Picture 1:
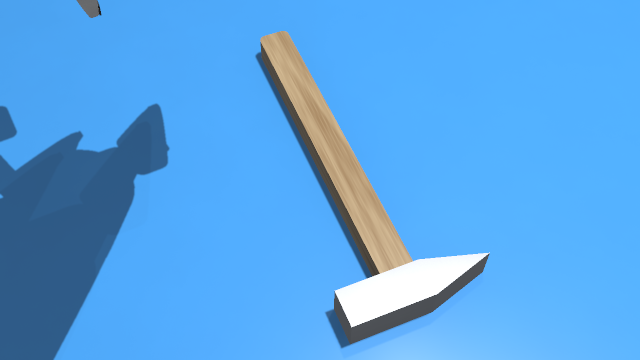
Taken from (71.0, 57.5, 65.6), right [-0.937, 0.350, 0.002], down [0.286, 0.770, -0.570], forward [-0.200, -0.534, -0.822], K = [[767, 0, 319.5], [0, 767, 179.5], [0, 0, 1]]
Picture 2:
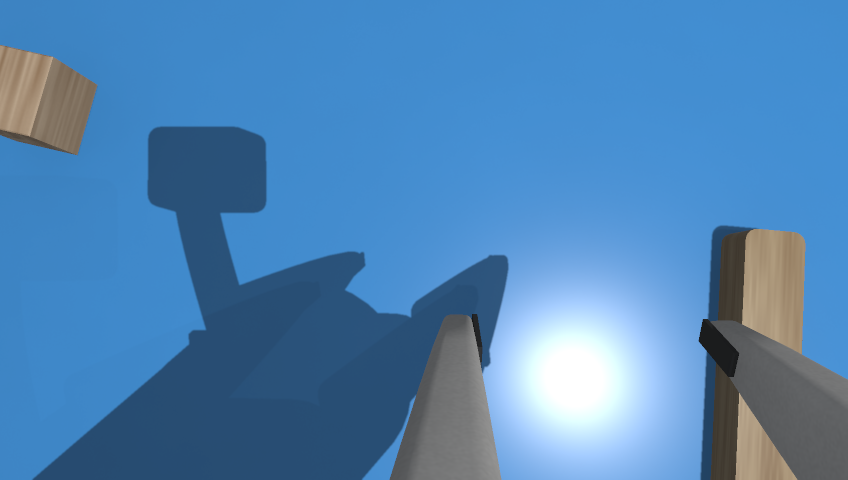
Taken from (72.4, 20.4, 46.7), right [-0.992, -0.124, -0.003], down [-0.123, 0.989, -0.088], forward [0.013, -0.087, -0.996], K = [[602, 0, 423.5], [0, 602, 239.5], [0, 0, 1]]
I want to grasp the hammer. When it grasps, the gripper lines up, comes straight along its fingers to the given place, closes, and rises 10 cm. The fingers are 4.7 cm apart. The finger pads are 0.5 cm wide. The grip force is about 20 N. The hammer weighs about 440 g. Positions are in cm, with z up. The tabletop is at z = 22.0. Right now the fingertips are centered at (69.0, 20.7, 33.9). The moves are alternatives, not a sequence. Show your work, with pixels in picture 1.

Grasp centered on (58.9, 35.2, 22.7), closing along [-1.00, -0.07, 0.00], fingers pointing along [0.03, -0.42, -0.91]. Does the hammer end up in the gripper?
Open fingertips: (341, 251) and (406, 225)
Their height above the table: 0.7 cm
Way in: clear.
The fingers overlap it by 1.4 cm from their tips.
Width at the pads: 2.2 cm
Once gripped, the pads press on it head-on.
Weight: about 440 g
Center of mass: (391, 273)
The pads can hold that.
Answer: Yes.

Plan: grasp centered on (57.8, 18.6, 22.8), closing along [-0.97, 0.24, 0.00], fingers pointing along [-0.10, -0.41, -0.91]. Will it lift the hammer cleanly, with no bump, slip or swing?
Open fingertips: (273, 59) and (334, 54)
Their height above the table: 0.8 cm
Way in: a finger hits the hammer at (272, 57).
Answer: No

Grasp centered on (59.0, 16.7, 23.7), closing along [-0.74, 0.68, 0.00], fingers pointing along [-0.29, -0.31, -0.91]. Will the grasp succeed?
Open fingertips: (252, 27) and (308, 44)
Their height above the table: 1.7 cm
Way in: clear.
The fingers overlap it by 0.3 cm from their tips.
They meet a corner or a slope.
That's too steep for friction to hold.
Answer: No

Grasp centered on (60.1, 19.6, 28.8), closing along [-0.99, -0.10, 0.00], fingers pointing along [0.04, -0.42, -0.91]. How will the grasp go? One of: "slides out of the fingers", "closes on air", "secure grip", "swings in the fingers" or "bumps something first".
Open fingertips: (243, 25) and (306, 4)
Their height above the table: 6.8 cm
Way in: clear.
Between the pads: nothing. They close 5.3 cm short of it.
Answer: closes on air
